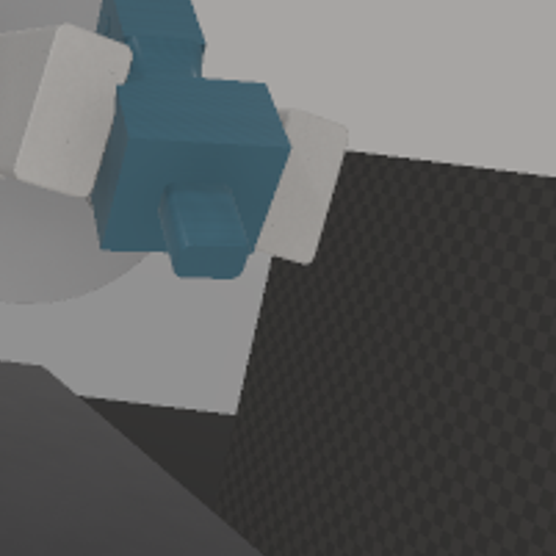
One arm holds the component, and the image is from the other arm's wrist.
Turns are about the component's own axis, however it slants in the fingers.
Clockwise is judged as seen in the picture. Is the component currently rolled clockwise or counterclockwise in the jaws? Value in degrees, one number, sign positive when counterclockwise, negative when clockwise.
16

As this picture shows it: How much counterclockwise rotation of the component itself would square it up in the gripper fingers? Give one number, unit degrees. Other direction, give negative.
-16

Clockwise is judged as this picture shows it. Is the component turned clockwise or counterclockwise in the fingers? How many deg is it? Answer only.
counterclockwise, 16 deg

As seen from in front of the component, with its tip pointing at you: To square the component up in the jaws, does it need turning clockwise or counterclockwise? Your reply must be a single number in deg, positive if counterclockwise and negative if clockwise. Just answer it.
-16
